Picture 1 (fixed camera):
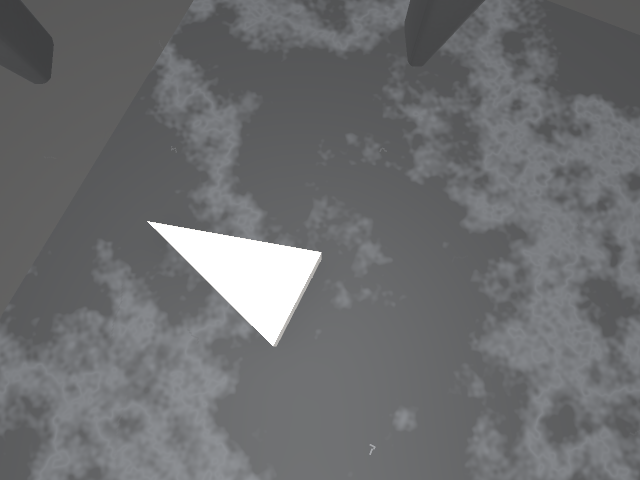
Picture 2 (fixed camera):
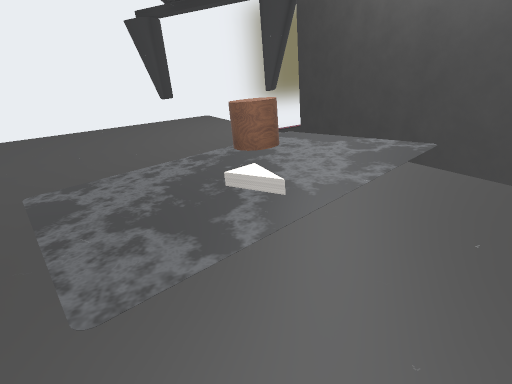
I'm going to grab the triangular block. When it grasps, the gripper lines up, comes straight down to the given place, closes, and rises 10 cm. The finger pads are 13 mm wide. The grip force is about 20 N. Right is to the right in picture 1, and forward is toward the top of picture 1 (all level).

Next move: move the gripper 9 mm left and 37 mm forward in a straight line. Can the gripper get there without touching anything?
Yes
